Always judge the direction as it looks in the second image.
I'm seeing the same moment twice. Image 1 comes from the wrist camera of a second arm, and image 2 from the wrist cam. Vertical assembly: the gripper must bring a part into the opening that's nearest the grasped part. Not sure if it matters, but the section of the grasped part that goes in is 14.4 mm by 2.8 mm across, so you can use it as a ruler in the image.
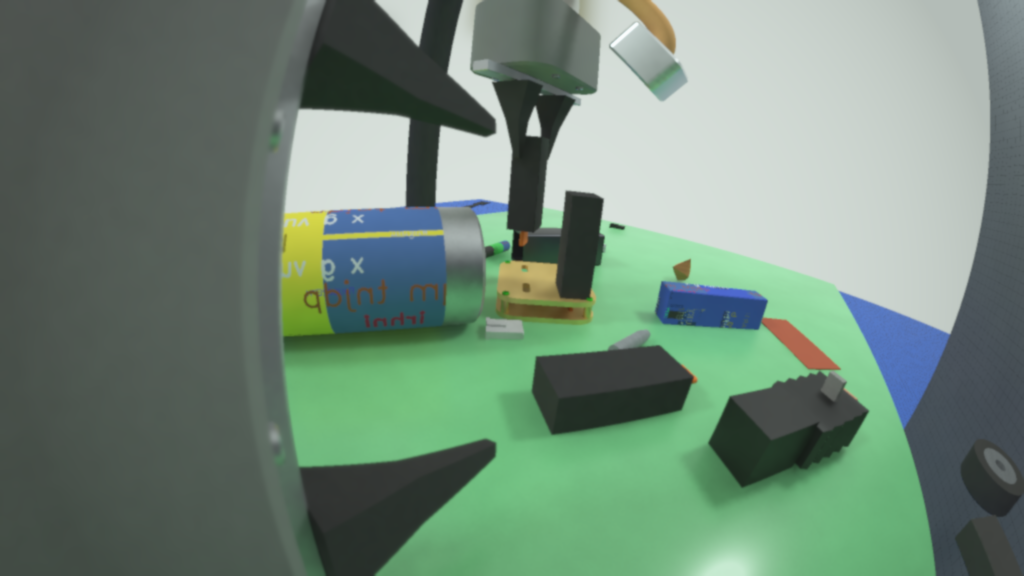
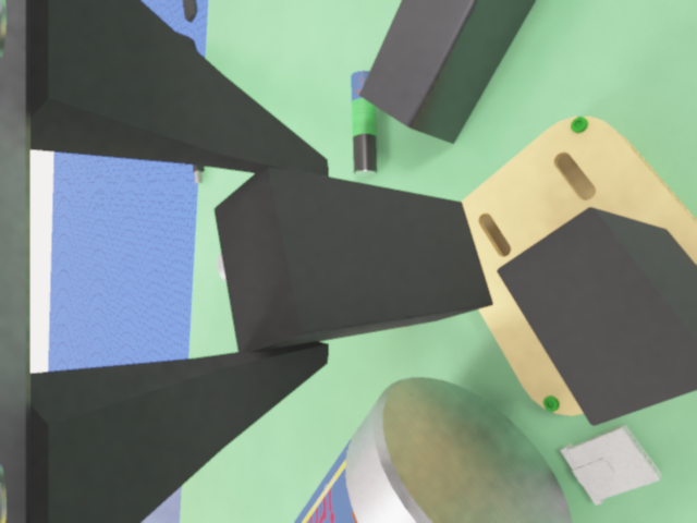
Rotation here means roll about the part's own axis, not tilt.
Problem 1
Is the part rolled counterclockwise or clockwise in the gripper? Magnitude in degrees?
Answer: counterclockwise, 19°
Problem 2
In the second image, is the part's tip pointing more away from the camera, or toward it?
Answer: away
